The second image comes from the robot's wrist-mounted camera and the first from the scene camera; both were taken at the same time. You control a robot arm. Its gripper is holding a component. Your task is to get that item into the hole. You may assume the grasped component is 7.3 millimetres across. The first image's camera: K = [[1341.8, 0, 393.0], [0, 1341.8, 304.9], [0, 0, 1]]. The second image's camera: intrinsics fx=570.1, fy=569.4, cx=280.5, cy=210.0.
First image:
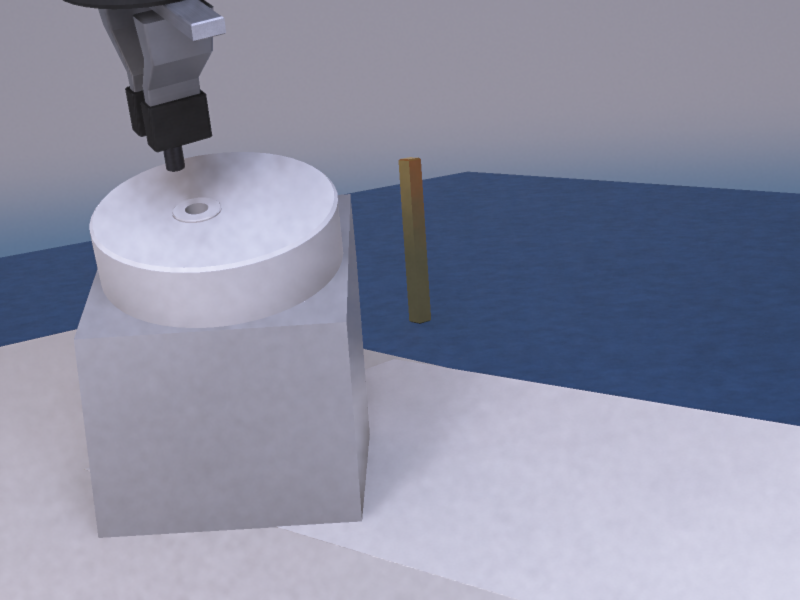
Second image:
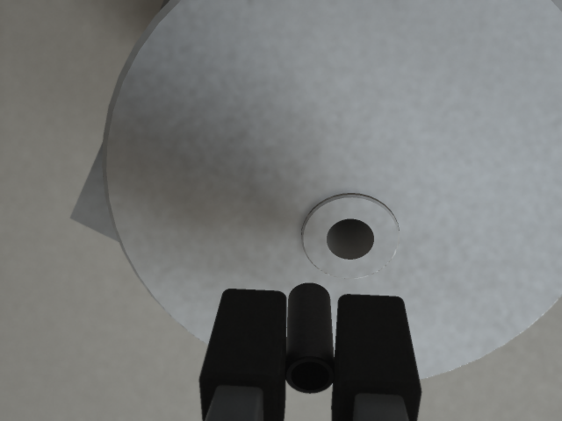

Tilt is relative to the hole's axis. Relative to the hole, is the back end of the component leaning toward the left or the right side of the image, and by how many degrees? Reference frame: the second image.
Toward the right side, 2 degrees

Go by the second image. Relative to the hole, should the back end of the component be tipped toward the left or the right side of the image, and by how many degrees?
Toward the left side, 2 degrees

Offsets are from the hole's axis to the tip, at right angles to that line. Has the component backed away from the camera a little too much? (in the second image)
Yes

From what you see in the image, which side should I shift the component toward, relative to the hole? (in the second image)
The right
